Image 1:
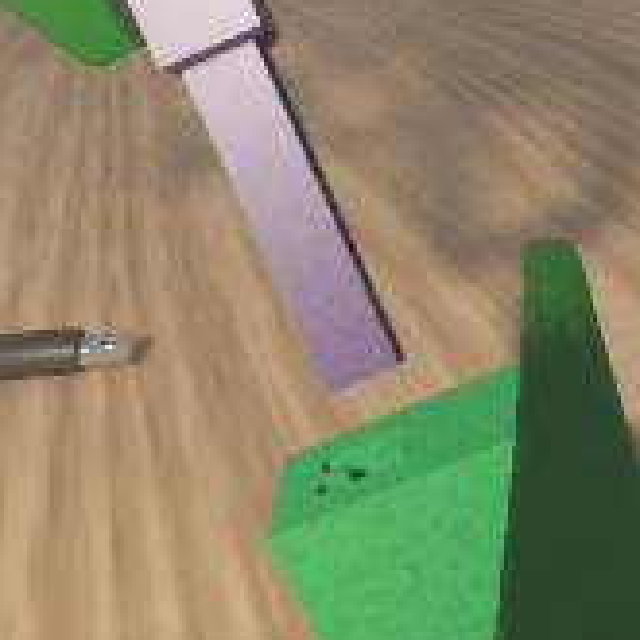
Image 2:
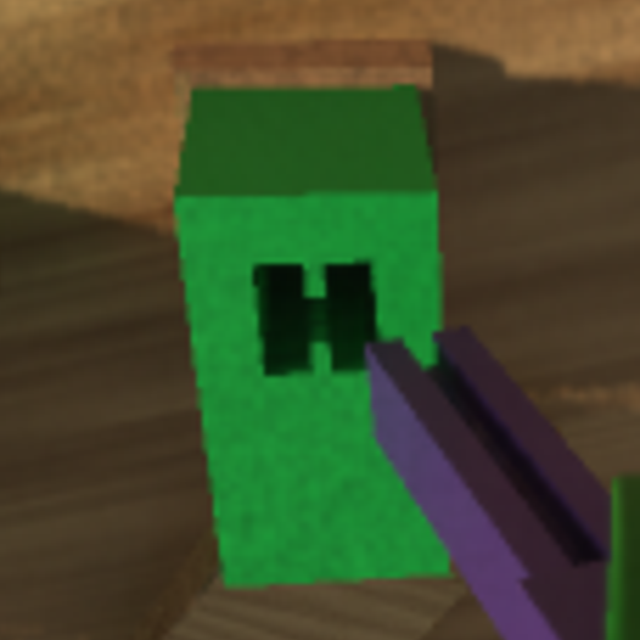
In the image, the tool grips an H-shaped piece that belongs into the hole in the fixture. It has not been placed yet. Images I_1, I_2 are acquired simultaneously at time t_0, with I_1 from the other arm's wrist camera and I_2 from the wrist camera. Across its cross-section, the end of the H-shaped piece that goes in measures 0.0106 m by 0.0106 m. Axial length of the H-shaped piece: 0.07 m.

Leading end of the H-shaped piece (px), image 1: (368, 375)
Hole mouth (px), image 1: (361, 459)
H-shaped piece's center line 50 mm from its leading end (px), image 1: (219, 45)
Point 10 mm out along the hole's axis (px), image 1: (330, 398)
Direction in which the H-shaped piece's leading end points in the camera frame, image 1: [0.40, 0.91, 0.11]
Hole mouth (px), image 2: (318, 319)
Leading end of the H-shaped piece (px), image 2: (420, 383)
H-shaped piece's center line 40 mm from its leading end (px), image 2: (566, 580)
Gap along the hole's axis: 7.5 mm
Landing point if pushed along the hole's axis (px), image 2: (416, 351)
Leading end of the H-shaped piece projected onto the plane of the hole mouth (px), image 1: (390, 420)
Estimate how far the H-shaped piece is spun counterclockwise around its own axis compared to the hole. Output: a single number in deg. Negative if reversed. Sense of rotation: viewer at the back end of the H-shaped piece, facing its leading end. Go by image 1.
2
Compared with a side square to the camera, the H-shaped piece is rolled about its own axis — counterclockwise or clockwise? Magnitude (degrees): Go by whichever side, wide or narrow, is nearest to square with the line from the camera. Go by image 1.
Clockwise, 9°
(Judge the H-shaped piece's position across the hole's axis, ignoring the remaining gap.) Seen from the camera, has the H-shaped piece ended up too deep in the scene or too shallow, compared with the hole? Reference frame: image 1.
Too deep
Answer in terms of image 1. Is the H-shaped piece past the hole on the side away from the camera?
Yes
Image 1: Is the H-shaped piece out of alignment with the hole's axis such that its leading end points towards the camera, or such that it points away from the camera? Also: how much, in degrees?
Towards, 14°
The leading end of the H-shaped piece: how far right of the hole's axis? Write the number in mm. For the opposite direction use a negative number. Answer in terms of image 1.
6.0
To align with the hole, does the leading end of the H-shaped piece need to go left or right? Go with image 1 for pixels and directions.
Left
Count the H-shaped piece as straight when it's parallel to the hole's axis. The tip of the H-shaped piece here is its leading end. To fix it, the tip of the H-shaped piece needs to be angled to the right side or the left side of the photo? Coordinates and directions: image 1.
It needs to be angled to the right side.
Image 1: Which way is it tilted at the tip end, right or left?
left
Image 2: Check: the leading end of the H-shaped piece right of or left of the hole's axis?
Right
